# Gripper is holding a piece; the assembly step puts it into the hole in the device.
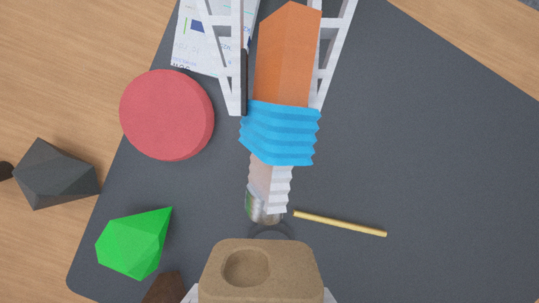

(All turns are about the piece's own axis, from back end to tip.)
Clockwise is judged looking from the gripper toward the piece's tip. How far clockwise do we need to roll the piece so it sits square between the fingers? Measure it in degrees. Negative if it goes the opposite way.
+22
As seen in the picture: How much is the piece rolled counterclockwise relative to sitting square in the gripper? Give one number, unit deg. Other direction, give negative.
+22
